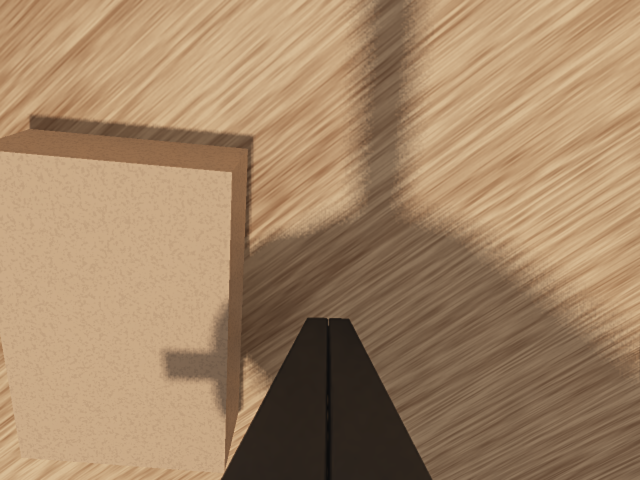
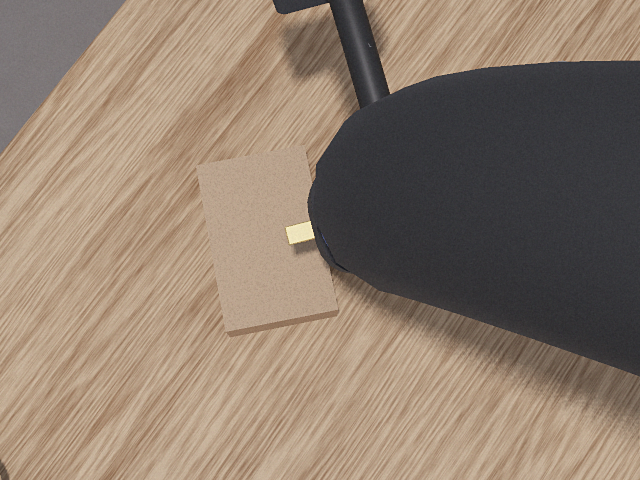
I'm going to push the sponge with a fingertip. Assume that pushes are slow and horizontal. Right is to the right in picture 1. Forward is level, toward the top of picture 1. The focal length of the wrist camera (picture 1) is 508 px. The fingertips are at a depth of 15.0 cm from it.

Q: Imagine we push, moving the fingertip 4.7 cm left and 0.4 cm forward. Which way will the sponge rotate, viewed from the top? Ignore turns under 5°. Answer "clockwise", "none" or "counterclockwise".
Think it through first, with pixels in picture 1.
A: The push goes from [327, 328] to [168, 314].
In picture 1, it goes mostly left.
The center of mass is at [131, 308]. Projected to the push's height, it's at [127, 312].
The push's line passes through the center of mass.
Pushing left, through the center of mass, slides it with almost no turn.
Answer: none

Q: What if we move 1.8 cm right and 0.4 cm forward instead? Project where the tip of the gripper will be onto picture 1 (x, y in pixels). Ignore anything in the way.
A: [390, 316]

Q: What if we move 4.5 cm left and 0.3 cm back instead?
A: [178, 335]

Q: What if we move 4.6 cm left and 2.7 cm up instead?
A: [143, 386]

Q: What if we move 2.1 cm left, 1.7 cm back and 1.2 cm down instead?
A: [263, 351]
